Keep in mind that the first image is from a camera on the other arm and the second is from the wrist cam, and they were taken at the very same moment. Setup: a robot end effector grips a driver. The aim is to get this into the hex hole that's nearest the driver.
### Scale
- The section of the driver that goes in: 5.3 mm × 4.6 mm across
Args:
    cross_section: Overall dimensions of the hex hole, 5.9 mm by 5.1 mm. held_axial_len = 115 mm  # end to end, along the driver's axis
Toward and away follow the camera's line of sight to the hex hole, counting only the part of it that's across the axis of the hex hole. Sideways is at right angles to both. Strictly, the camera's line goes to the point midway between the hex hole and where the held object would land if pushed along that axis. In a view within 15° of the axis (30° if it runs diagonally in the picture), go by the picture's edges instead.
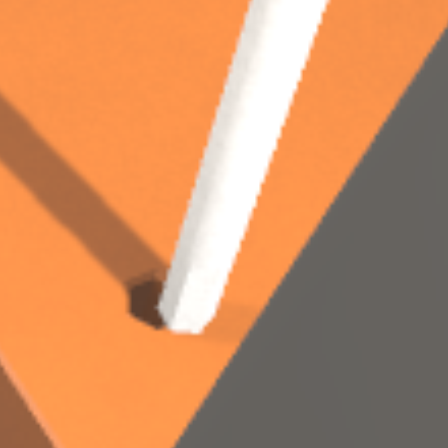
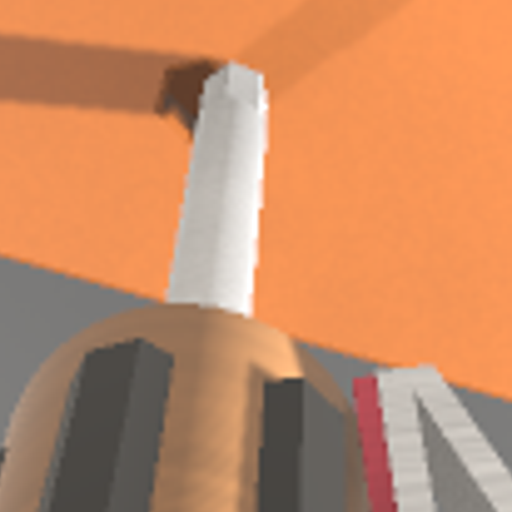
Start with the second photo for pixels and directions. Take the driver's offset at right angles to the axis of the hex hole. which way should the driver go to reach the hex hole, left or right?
left
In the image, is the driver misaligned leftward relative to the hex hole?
No
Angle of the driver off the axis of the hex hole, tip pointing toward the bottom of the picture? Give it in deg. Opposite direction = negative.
-4
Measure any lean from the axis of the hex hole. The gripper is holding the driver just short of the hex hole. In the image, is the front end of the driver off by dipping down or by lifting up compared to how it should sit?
up
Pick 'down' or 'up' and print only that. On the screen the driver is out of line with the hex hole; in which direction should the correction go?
down
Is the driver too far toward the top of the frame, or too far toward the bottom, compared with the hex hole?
Too far toward the top
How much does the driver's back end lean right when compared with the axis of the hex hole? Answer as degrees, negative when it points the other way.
-1
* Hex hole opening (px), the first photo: (157, 299)
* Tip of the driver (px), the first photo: (185, 313)
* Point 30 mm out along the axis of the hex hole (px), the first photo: (250, 56)
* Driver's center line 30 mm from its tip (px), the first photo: (261, 81)
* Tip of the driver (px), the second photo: (236, 92)
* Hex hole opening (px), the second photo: (198, 98)
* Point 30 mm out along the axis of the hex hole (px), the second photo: (183, 200)
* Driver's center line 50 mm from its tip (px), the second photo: (204, 337)
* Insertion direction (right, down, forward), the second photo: [0.08, -0.07, 0.99]
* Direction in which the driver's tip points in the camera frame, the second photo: [0.10, -0.13, 0.99]
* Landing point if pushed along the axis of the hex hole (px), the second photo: (236, 91)
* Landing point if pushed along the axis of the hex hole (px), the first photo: (184, 315)
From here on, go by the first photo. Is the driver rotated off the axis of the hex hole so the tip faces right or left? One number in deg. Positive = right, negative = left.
3
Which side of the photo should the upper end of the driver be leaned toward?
The right.
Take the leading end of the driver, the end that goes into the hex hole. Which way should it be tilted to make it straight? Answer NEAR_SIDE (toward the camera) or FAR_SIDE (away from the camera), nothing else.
NEAR_SIDE
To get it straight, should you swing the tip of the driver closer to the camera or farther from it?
closer
